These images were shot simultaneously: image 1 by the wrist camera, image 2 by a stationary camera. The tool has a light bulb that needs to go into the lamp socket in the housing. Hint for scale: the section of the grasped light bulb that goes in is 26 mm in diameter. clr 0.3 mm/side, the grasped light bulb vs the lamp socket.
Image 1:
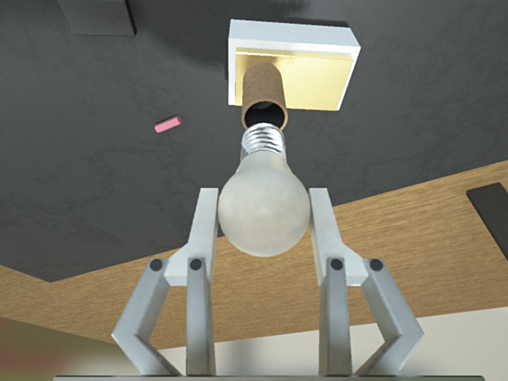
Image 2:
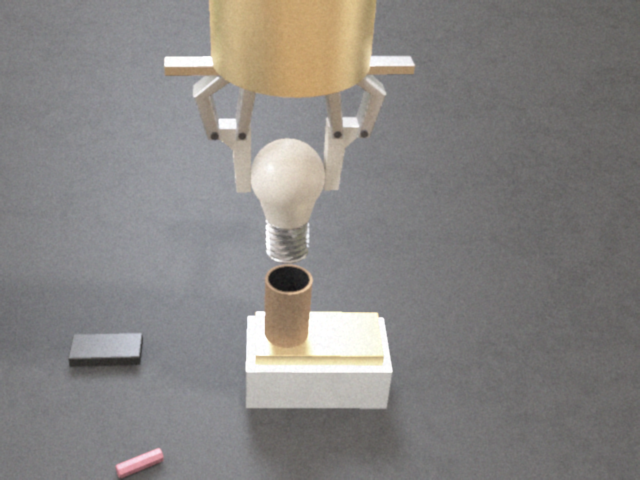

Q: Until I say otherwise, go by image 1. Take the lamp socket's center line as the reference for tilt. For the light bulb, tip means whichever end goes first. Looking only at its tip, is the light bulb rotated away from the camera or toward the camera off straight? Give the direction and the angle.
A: Away from the camera, 3.6°

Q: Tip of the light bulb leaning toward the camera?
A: No

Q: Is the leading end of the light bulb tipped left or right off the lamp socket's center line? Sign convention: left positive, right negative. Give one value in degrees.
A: -1.4
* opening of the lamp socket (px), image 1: [264, 118]
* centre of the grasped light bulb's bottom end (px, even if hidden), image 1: [263, 140]
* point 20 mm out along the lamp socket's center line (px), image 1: [265, 139]
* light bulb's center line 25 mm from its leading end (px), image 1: [263, 168]
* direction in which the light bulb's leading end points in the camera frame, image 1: [0.02, -0.73, 0.68]
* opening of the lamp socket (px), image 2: [288, 279]
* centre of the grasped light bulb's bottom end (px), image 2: [287, 252]
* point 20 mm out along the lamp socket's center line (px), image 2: [290, 253]
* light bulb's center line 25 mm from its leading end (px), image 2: [287, 218]
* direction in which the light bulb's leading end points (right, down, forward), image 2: [-0.03, 0.84, 0.54]
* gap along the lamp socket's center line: 21 mm
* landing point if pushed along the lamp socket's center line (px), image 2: [286, 279]
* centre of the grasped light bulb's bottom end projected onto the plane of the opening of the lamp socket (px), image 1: [262, 119]

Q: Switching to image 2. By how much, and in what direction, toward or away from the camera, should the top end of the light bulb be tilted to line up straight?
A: 3.3° toward the camera

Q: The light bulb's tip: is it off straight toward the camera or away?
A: Toward, by 3.3°.
